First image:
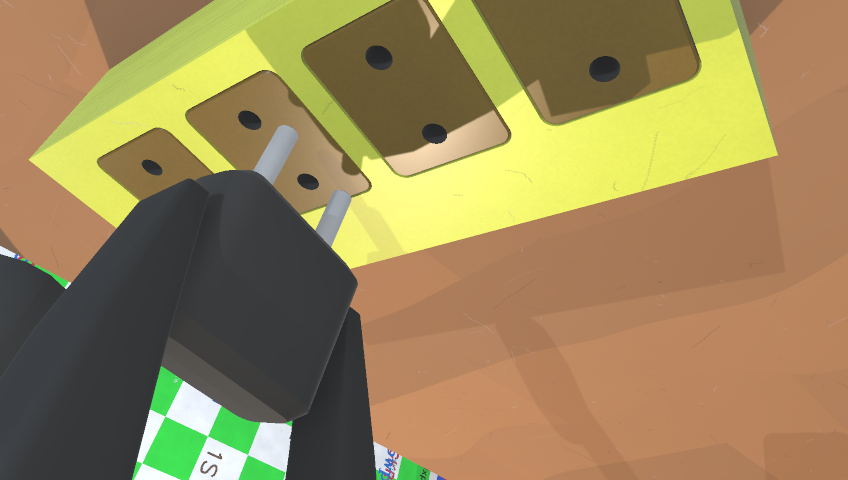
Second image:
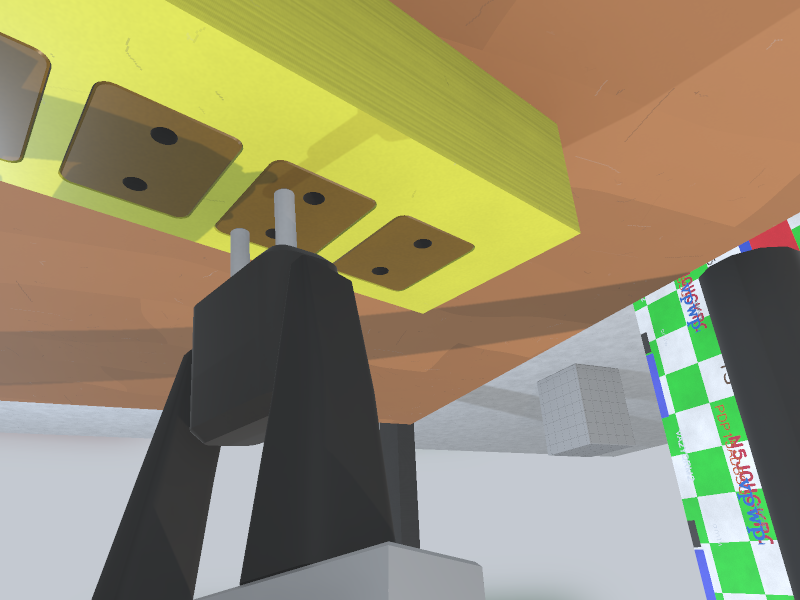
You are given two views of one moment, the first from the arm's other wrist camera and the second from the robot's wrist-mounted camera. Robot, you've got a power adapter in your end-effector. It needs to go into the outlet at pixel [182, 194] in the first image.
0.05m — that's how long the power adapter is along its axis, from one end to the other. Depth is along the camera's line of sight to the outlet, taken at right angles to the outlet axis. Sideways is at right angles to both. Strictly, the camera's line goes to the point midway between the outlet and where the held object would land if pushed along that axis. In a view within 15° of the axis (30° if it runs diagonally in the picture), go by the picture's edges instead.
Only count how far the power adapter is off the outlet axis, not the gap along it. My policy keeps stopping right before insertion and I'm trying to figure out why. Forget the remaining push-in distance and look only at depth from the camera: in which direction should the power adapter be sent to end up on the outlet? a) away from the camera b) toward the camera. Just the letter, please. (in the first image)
a

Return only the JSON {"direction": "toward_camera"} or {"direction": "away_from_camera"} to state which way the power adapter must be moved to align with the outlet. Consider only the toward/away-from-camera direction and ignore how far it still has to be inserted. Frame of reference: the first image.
{"direction": "away_from_camera"}

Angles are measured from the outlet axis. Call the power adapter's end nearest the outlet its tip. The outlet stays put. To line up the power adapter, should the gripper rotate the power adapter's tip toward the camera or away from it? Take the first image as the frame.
Rotate the tip 5.1° away from the camera.

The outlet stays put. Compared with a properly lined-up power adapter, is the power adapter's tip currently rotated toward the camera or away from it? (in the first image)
The tip is rotated 5.1° toward the camera.

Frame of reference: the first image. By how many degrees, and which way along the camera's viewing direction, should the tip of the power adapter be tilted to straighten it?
5.1° away from the camera

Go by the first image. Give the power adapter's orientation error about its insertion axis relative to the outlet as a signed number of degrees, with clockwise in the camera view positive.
4.2°

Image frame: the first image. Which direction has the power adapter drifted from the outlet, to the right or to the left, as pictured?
It has drifted to the right.

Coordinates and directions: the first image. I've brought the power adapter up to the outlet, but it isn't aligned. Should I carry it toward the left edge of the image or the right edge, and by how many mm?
The left edge, 22.4 mm
